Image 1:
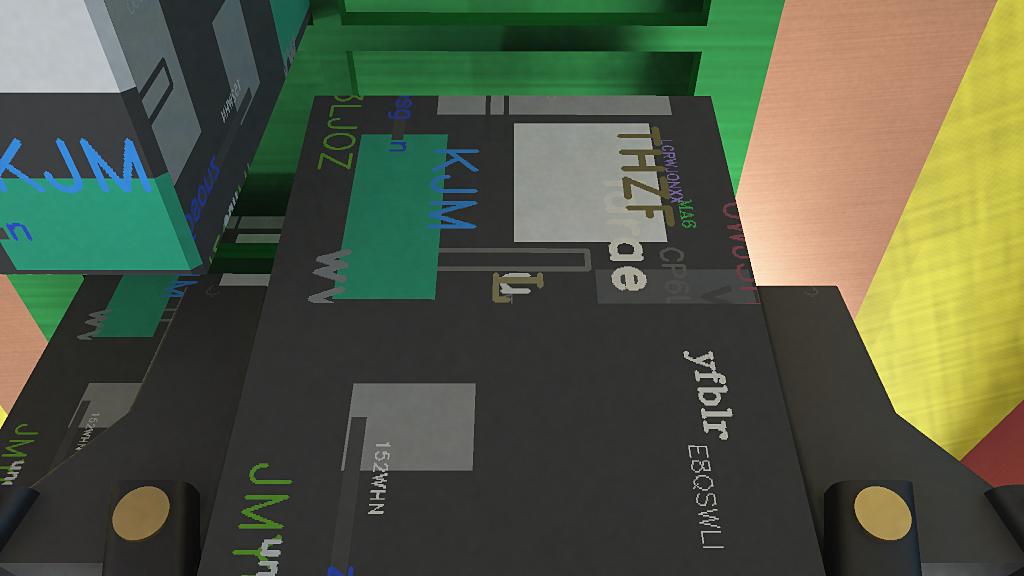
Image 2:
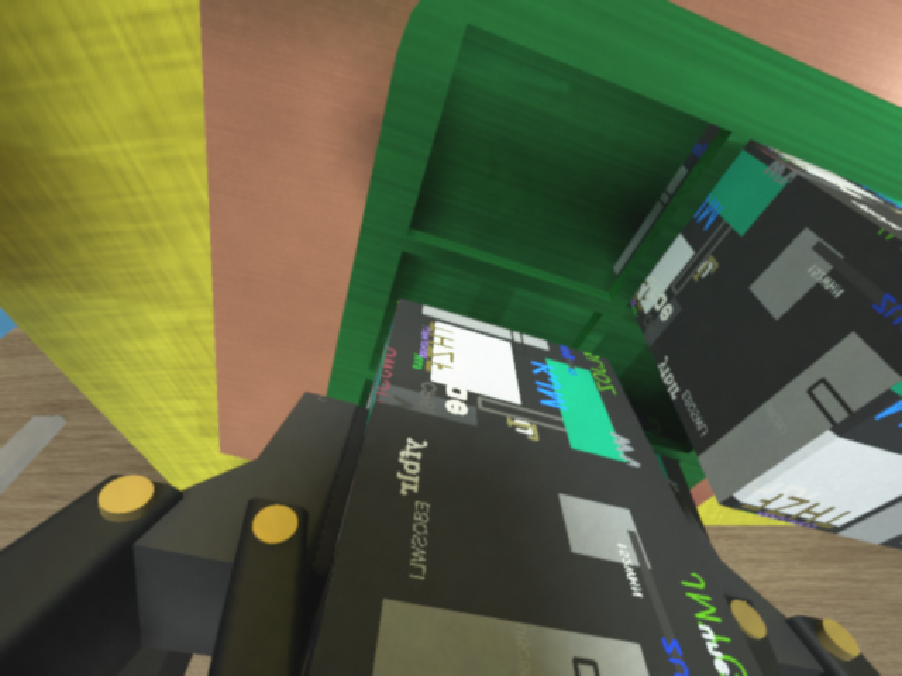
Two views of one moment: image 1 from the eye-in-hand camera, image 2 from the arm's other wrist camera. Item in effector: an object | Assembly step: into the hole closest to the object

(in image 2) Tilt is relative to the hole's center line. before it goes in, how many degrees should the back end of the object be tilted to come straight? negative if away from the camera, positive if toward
-6.9°
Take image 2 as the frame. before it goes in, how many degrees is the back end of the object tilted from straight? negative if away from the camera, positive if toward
+6.9°
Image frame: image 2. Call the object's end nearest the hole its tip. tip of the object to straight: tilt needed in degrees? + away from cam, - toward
-6.9°
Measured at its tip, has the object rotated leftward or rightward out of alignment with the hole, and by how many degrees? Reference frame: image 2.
Leftward, 2.5°
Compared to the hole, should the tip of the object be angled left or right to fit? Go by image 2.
Right.
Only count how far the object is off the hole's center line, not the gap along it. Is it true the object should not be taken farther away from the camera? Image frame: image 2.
Yes
